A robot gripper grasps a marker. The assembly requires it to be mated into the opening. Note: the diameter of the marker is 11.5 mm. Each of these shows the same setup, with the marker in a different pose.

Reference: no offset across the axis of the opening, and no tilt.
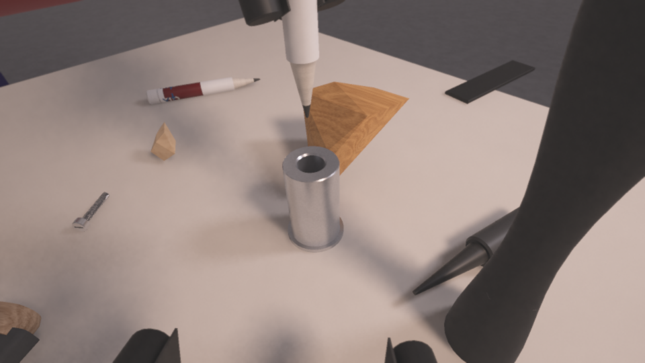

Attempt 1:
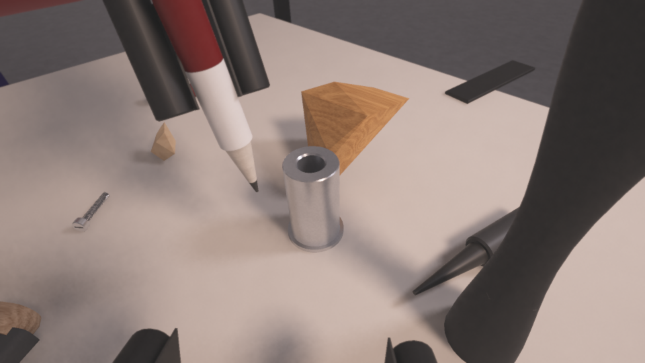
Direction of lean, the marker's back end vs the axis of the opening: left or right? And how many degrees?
8 degrees left
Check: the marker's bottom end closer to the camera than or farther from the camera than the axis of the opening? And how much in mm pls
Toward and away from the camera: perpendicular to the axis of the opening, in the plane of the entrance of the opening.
18.4 mm closer
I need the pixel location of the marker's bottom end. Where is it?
[257, 191]
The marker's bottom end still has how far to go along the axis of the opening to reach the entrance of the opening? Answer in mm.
4.4 mm

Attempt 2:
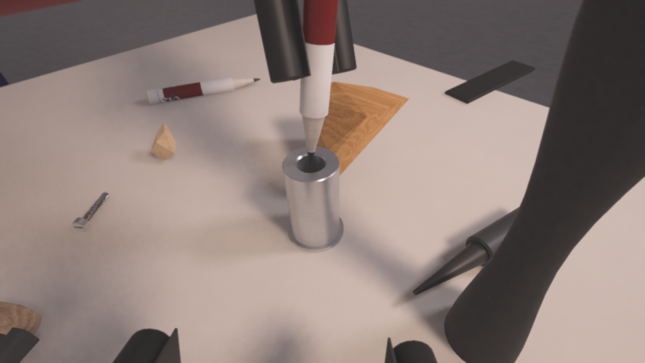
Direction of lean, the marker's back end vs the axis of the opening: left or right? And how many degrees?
7 degrees right
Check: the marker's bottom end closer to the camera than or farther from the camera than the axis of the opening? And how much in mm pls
0.1 mm farther
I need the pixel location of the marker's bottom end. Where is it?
[310, 162]
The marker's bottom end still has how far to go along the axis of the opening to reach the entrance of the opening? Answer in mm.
0.2 mm
